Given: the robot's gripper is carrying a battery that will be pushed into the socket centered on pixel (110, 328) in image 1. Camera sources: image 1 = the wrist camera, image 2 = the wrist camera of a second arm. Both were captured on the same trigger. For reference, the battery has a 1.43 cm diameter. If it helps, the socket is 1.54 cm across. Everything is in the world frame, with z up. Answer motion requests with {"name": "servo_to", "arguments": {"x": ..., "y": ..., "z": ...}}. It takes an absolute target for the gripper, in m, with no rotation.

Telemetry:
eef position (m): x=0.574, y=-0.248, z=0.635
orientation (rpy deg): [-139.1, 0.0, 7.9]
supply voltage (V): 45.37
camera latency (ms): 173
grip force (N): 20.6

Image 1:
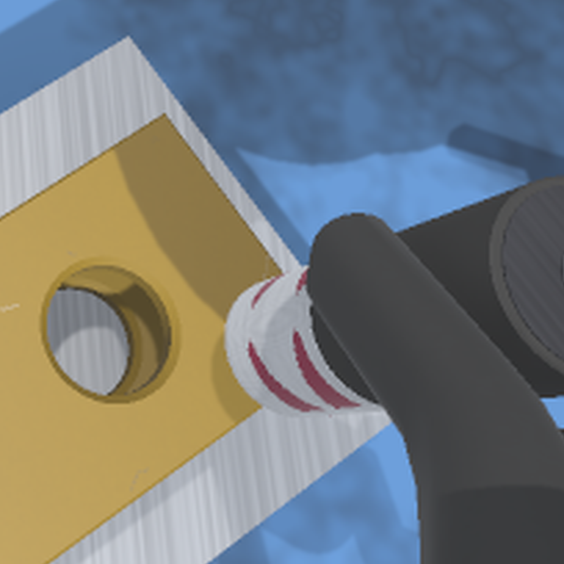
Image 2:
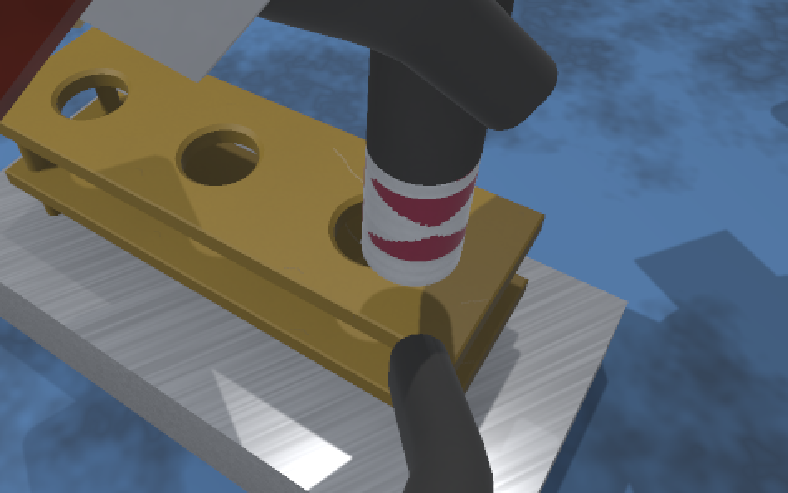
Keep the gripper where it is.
{"name": "servo_to", "arguments": {"x": 0.574, "y": -0.248, "z": 0.635}}
